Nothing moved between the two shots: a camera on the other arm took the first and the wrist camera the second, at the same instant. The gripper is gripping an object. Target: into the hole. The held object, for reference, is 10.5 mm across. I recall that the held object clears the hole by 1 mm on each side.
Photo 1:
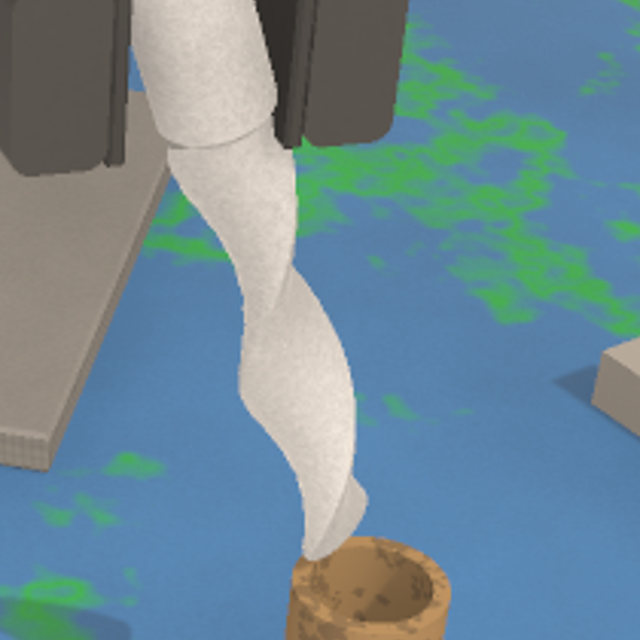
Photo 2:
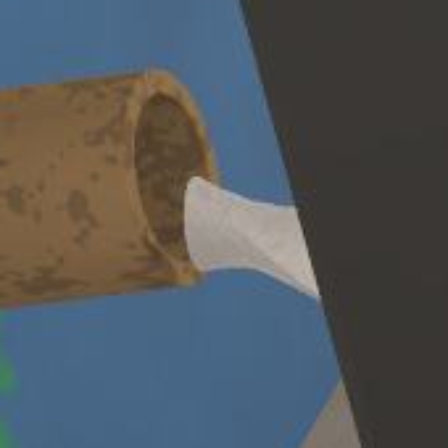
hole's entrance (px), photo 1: (371, 583)
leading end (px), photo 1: (334, 524)
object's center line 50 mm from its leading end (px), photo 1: (216, 108)
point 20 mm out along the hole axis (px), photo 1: (396, 415)
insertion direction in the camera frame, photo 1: [-0.09, 0.77, 0.63]
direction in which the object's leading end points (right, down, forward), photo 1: [0.22, 0.66, 0.72]
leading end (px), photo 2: (198, 224)
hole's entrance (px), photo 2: (174, 177)
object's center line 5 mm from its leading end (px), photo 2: (270, 237)
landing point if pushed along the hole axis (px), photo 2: (151, 230)
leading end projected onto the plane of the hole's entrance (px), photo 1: (331, 551)
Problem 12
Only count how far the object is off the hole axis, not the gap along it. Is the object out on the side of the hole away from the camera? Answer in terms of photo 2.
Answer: No
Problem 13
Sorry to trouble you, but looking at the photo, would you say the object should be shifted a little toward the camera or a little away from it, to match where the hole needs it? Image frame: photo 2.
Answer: away
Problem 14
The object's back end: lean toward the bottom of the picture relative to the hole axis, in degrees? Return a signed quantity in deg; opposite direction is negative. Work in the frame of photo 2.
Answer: 18
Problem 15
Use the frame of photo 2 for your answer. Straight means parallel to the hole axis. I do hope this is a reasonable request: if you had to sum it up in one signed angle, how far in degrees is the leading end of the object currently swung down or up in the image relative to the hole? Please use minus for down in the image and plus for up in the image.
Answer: +18°
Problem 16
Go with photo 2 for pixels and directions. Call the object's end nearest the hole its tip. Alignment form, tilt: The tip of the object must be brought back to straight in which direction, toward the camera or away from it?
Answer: The tip must be brought back 7° away from the camera.
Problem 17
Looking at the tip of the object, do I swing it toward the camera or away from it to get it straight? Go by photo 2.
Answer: Away
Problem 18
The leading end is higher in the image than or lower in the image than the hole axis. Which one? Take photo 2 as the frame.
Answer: lower
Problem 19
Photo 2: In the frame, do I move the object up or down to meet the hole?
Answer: up
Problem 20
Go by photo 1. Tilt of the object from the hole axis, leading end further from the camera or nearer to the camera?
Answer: further
